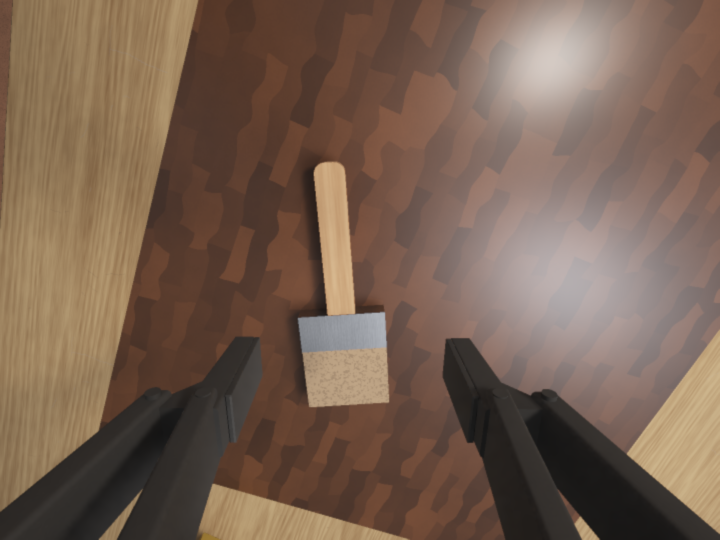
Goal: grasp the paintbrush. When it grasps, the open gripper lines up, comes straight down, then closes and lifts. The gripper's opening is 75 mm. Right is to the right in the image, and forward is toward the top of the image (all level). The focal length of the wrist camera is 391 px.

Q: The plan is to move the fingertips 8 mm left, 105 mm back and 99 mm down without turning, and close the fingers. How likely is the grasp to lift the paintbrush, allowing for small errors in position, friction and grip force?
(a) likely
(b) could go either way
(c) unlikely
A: c

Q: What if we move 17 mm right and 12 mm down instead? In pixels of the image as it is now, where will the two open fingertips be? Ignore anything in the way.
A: (305, 342) and (475, 343)

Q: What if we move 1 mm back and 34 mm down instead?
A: (277, 322) and (428, 324)

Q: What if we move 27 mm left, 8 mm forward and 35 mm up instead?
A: (149, 393) and (385, 393)

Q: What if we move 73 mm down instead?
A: (289, 291) and (416, 292)

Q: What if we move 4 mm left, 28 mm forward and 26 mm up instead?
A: (225, 322) and (455, 324)

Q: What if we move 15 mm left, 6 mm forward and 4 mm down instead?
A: (227, 339) and (407, 340)

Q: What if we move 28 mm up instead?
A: (242, 399) and (461, 400)

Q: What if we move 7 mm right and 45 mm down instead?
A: (295, 311) and (438, 312)
